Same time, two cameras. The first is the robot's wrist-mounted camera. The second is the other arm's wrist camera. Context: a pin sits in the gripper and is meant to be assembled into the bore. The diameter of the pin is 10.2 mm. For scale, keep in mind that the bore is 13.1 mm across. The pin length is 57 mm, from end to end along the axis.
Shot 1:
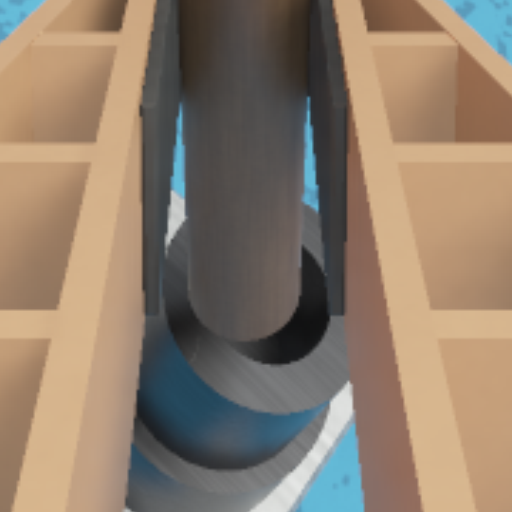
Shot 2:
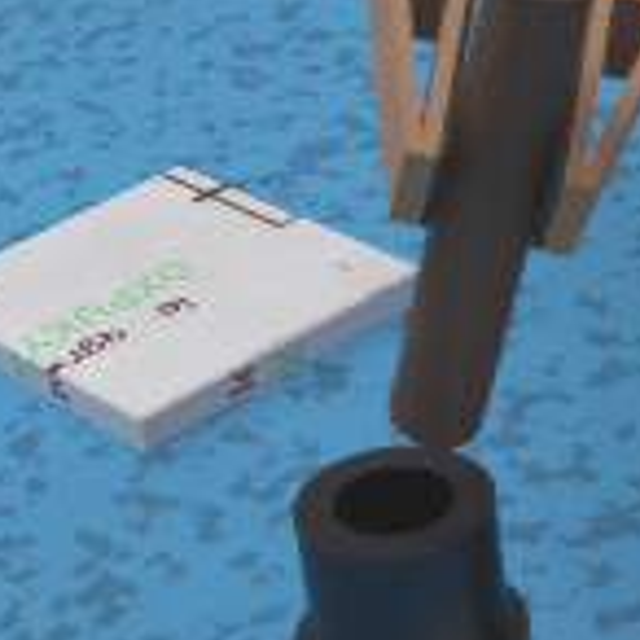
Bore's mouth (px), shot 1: (268, 294)
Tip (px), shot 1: (244, 287)
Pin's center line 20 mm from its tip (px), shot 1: (244, 145)
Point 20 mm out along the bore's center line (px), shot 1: (338, 202)
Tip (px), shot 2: (435, 414)
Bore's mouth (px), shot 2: (393, 500)
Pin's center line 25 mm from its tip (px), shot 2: (480, 231)
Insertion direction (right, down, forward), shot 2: [0.14, 0.87, 0.47]
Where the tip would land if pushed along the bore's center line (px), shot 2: (443, 480)
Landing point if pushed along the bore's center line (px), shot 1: (218, 322)

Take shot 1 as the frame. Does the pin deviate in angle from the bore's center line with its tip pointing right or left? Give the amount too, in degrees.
Right, 17 degrees

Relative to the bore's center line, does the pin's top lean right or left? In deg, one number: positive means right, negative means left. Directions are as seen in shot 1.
-17

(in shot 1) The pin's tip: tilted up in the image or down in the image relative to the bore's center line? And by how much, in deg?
Down, 10 degrees

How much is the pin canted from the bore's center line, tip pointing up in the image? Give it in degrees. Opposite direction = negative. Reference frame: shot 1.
-10

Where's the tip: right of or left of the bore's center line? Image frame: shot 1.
Left

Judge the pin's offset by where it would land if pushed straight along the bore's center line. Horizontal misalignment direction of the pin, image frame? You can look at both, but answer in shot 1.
left

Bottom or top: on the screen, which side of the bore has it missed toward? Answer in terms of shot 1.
bottom

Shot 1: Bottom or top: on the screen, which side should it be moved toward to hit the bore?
top
